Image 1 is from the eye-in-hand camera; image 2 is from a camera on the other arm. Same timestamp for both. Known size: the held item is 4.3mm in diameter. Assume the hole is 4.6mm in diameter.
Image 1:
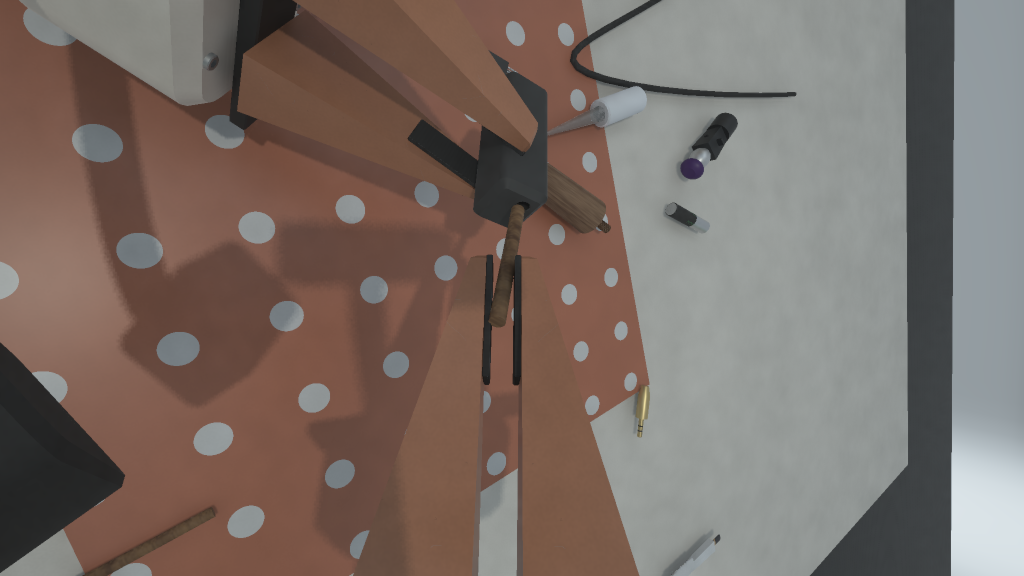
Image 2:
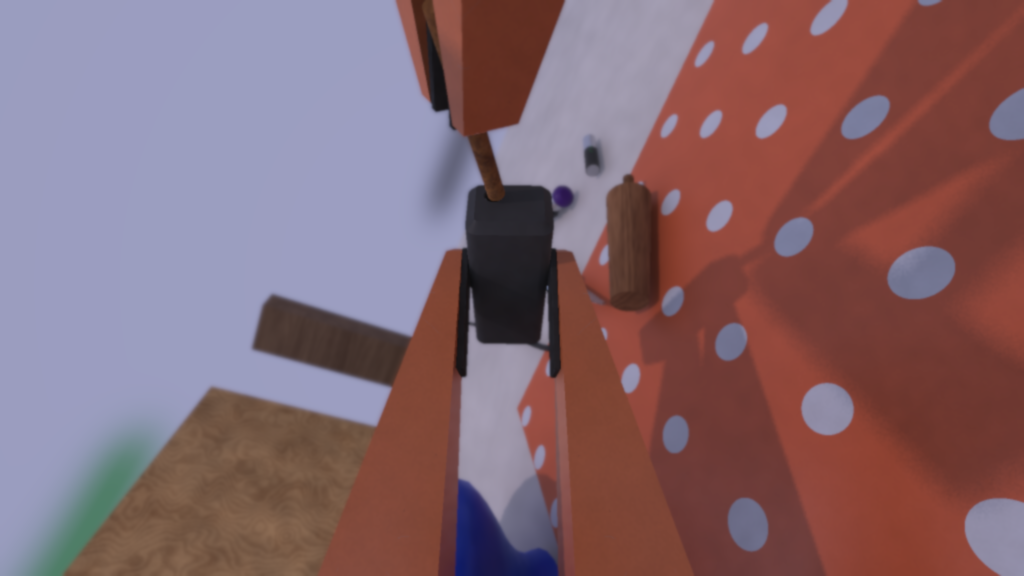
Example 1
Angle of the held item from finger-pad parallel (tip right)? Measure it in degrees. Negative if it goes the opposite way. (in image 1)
+7
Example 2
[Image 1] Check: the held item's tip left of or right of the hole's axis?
Left
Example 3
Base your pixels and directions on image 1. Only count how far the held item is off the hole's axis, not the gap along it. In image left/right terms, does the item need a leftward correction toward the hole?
No
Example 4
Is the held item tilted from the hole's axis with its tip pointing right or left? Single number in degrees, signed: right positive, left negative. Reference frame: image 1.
+5
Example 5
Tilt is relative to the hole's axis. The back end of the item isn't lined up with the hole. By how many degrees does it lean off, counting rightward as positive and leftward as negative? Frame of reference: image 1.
-5°
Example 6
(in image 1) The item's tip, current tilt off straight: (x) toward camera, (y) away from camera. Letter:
y
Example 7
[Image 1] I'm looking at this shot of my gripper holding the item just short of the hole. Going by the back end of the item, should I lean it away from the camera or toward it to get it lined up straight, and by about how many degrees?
Away from the camera, 15°
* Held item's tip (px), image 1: [517, 210]
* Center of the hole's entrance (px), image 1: [522, 206]
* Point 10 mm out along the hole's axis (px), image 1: [521, 232]
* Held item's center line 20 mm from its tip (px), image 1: [510, 251]
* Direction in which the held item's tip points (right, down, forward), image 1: [0.12, -0.71, 0.69]
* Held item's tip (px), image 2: [496, 194]
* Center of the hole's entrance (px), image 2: [493, 195]
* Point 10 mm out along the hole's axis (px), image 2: [492, 161]
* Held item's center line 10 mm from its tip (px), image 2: [487, 166]
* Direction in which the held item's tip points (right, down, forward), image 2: [0.17, 0.43, 0.89]
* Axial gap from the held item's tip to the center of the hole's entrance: 1 mm
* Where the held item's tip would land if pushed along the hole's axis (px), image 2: [496, 198]
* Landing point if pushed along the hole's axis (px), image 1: [518, 206]
